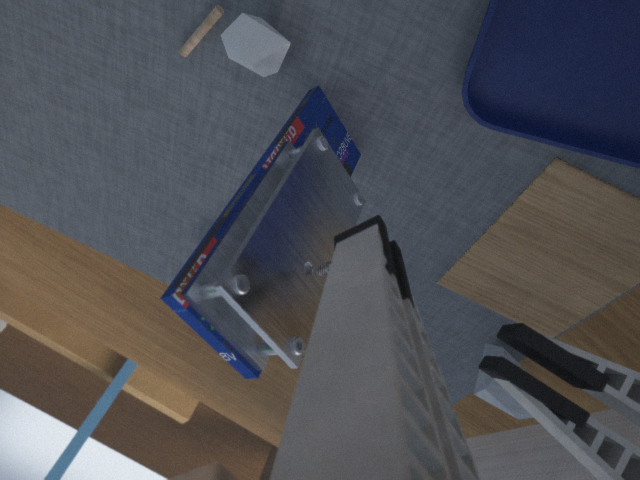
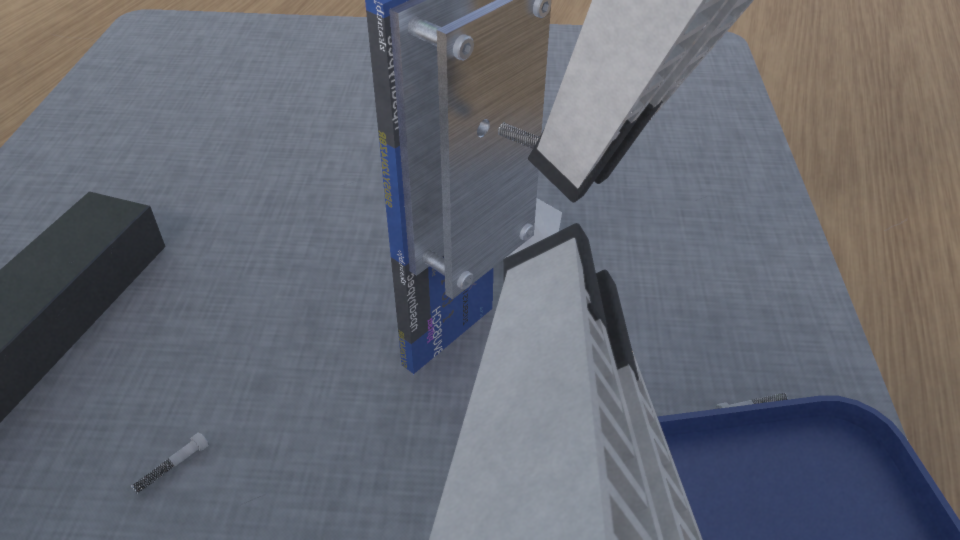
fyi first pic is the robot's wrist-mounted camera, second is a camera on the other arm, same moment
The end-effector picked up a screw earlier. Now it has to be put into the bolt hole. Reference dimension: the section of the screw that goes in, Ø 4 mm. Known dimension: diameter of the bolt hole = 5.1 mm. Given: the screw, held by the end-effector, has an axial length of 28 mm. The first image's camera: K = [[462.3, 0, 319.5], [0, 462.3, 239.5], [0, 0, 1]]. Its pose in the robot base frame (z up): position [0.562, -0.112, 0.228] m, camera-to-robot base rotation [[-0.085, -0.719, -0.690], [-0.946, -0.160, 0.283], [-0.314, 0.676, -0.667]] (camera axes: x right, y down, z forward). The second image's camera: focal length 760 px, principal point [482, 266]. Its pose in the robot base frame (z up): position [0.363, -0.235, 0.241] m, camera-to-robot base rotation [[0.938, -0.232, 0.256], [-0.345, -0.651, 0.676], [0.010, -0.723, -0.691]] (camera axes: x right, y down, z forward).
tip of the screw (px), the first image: [319, 271]
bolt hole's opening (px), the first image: [308, 269]
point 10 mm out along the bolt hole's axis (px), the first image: [329, 264]
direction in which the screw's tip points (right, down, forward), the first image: [-0.72, 0.34, 0.61]
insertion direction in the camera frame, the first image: [-0.79, 0.20, 0.58]
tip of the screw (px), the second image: [501, 128]
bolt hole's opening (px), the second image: [483, 128]
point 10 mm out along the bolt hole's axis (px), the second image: [509, 141]
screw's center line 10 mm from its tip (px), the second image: [531, 141]
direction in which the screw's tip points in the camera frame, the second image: [-0.84, -0.42, 0.35]
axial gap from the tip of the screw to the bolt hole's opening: 0.007 m
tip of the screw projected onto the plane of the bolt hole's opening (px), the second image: [483, 120]
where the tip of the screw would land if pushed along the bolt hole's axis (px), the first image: [306, 273]

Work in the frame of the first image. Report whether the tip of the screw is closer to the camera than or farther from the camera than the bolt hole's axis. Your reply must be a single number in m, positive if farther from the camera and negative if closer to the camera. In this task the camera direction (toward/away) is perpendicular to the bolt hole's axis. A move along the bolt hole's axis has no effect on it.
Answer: -0.002

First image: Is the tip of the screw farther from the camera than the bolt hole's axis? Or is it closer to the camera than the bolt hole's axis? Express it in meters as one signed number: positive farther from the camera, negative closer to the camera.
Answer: -0.002

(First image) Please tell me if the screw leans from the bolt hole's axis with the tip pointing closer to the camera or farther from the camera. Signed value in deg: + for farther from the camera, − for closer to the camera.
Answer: 3

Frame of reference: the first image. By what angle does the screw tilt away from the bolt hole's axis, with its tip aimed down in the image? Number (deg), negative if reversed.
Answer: 8

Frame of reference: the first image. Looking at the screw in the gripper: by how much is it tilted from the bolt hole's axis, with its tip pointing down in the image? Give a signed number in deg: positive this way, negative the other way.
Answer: 8
